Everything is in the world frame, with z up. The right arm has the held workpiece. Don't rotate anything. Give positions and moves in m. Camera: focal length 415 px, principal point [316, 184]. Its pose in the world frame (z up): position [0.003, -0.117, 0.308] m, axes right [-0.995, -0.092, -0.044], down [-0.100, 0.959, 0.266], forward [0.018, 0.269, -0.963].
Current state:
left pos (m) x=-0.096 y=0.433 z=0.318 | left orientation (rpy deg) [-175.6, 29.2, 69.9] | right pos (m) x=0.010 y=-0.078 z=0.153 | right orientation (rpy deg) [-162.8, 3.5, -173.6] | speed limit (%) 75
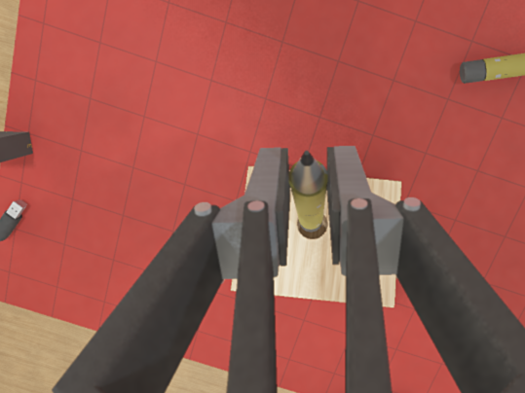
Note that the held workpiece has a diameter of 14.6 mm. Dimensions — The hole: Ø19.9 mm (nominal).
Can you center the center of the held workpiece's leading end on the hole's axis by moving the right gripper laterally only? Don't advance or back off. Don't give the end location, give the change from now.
x=-0.001 y=0.001 z=0.000
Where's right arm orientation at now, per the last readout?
[-162.8, 3.5, -173.6]
